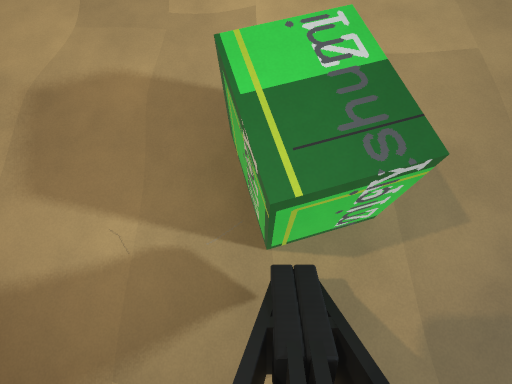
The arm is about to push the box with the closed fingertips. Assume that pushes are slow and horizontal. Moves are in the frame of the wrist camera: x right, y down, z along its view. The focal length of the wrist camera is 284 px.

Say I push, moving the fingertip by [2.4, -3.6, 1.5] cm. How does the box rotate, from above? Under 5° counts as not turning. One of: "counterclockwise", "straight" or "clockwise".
counterclockwise

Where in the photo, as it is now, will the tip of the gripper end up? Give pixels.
[349, 181]

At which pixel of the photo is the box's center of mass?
[305, 139]

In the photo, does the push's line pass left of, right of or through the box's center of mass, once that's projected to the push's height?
Right of it

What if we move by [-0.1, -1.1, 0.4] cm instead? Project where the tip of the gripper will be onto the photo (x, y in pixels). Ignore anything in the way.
[288, 252]

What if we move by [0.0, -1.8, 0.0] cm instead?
[291, 234]
